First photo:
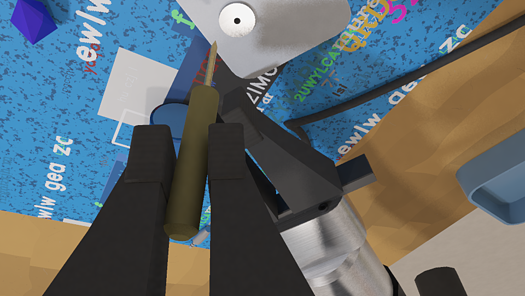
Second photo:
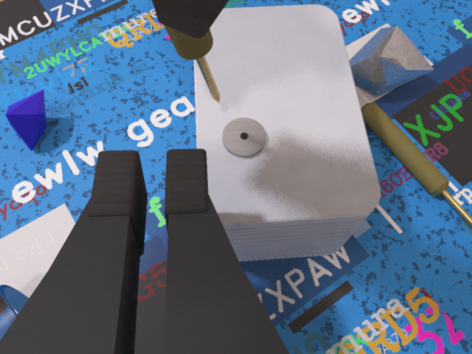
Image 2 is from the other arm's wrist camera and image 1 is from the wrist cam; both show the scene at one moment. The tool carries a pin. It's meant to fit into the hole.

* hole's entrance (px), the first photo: x=237, y=20
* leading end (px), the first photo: x=215, y=40
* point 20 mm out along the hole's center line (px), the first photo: x=239, y=48
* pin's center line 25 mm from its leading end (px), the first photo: x=206, y=92
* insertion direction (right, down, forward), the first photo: [-0.08, -0.73, 0.68]
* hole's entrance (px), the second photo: x=244, y=136
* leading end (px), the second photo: x=218, y=102
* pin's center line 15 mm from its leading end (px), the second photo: x=206, y=72
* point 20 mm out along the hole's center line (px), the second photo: x=246, y=97
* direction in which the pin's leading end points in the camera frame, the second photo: [0.18, 0.35, 0.92]
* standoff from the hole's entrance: 13 mm
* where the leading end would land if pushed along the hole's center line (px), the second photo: x=220, y=127
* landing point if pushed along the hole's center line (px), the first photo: x=215, y=22

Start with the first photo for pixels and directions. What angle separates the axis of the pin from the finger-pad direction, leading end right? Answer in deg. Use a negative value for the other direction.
7

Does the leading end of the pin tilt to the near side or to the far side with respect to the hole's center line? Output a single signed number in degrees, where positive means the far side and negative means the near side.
-9

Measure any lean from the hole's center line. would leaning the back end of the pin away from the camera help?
no

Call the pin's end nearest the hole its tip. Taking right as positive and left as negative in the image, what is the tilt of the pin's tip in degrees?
7°

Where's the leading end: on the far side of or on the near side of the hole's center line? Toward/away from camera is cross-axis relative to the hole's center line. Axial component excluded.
far side

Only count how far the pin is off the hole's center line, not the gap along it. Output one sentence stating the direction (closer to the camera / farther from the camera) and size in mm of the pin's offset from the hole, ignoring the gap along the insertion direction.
The pin is 1 mm farther from the camera.

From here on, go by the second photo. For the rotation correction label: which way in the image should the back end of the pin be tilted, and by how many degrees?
Right, 11°

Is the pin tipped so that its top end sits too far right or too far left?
left
